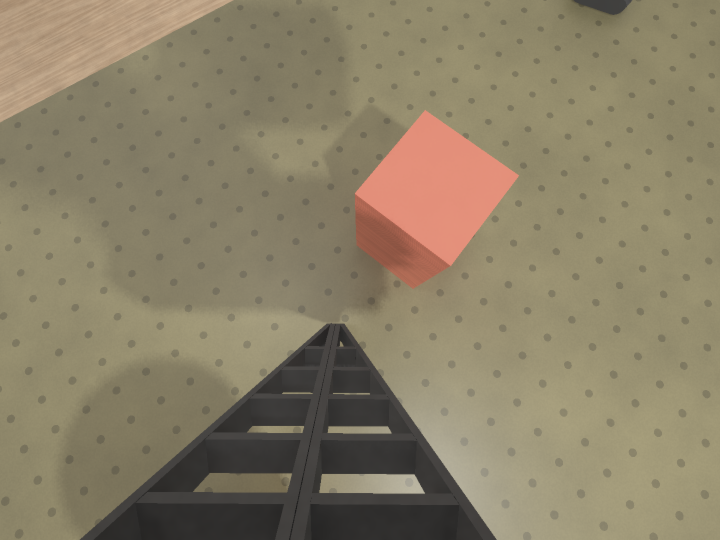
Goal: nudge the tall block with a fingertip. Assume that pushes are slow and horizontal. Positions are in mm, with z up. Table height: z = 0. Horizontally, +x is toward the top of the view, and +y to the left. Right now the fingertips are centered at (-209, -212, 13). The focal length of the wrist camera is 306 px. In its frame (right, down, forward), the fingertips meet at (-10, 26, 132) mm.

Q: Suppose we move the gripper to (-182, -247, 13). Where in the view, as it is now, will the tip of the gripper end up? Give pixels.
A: (416, 269)

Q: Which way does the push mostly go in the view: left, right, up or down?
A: right

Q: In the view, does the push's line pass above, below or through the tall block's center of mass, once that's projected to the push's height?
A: Below it

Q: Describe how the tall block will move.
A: It slides, and turns counterclockwise by about 20° (seen from above).

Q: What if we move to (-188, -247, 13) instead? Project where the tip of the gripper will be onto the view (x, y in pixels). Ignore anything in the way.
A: (415, 282)

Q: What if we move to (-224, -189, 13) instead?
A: (280, 366)
